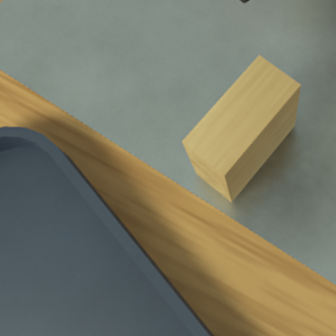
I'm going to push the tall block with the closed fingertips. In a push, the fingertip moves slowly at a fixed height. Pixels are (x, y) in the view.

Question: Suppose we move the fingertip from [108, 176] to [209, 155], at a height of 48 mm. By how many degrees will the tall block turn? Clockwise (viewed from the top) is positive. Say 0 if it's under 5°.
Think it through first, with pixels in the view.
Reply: In the view, it goes mostly right.
The center of mass is at [244, 132]. Projected to the push's height, it's at [243, 122].
The push's line passes below the center of mass.
Pushing right, below the center of mass, turns it counterclockwise.
Answer: -8
